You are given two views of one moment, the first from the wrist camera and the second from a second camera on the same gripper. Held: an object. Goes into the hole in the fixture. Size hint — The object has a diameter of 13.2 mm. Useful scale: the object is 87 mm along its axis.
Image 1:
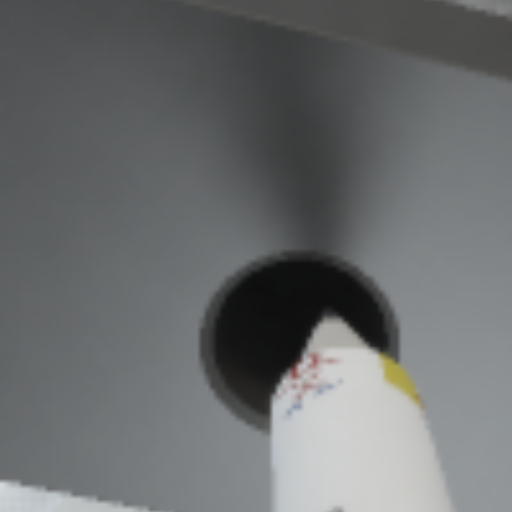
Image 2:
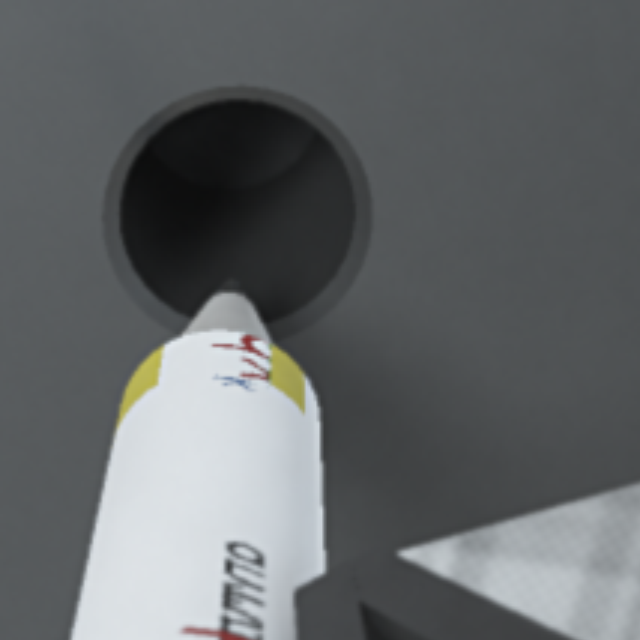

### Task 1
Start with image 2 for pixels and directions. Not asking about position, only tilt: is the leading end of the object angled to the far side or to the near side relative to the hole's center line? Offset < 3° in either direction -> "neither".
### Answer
neither
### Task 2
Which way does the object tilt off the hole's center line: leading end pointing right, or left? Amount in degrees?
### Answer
right, 2.7°
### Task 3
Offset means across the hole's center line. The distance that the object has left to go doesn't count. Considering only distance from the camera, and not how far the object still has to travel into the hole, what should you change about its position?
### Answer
Move it closer to the camera
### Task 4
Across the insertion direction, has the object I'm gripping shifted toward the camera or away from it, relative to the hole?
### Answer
It has shifted away from the camera.
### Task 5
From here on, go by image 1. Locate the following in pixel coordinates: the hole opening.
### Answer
(300, 347)
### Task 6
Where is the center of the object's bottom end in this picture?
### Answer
(328, 315)
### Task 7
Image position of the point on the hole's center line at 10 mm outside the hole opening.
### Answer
(299, 382)
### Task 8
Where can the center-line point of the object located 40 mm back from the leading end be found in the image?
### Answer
(358, 487)
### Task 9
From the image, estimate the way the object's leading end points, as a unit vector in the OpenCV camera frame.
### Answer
[-0.08, -0.40, 0.91]
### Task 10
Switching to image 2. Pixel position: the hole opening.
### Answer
(237, 220)
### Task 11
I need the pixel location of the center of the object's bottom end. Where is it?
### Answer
(231, 287)
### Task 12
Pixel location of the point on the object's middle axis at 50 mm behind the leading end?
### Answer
(203, 599)
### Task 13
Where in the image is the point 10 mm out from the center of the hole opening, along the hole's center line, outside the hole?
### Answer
(239, 259)
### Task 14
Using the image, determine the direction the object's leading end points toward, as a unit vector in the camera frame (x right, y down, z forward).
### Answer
[0.07, -0.43, 0.90]
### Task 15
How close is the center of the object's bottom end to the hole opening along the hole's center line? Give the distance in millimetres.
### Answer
1.4 mm
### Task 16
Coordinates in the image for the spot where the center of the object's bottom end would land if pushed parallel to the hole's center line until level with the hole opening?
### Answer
(231, 281)
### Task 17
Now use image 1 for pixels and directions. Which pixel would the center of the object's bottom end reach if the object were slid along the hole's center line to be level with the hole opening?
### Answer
(328, 310)
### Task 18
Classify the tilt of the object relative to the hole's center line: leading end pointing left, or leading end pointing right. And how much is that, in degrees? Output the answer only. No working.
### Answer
left, 3.0°
